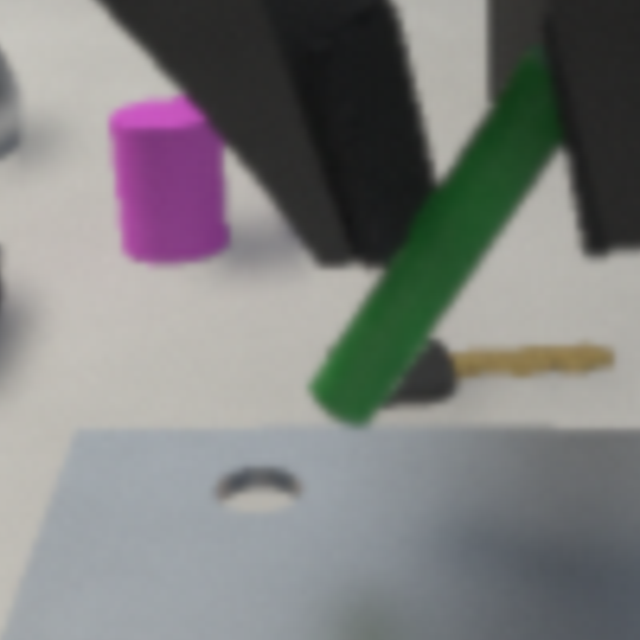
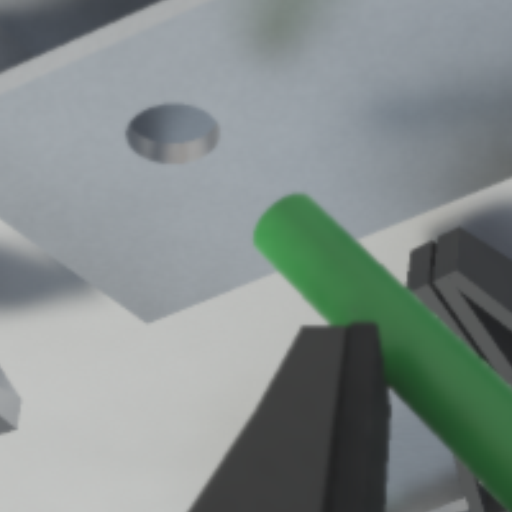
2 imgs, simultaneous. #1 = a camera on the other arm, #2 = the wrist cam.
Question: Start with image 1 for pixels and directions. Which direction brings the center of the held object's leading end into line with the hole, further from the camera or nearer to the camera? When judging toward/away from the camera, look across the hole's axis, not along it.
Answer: Further
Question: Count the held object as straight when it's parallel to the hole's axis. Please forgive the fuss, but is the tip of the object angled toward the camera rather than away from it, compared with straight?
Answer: No
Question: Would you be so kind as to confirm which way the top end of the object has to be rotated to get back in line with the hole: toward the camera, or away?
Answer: Away
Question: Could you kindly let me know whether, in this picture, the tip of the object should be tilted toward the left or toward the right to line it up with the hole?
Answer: The tip should be tilted toward the right.
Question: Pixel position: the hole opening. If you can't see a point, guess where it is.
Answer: (258, 489)
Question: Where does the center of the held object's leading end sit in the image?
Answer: (341, 401)
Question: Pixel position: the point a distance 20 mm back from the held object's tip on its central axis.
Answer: (446, 245)
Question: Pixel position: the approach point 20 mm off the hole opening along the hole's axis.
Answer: (247, 315)
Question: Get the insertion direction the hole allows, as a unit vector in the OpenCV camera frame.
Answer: [0.06, 0.80, 0.60]
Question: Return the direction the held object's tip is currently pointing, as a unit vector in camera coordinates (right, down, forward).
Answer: [-0.43, 0.61, 0.66]
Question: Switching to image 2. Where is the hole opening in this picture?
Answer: (173, 134)
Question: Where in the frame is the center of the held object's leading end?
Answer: (284, 223)
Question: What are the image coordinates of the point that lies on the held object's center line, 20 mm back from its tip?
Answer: (415, 354)
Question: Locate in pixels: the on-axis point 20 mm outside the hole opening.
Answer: (176, 299)
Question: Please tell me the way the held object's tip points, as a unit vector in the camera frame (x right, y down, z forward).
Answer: [-0.67, -0.52, 0.53]
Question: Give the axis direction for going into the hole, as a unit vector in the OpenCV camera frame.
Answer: [-0.20, -0.74, 0.64]
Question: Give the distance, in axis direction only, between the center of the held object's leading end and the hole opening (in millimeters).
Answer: 12.7 mm
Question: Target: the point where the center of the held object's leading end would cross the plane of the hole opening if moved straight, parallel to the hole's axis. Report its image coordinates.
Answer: (274, 126)
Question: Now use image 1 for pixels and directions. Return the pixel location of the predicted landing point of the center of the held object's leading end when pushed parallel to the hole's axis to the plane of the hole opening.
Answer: (344, 512)
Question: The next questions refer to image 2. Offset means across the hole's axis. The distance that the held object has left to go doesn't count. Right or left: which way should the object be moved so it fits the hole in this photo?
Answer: left
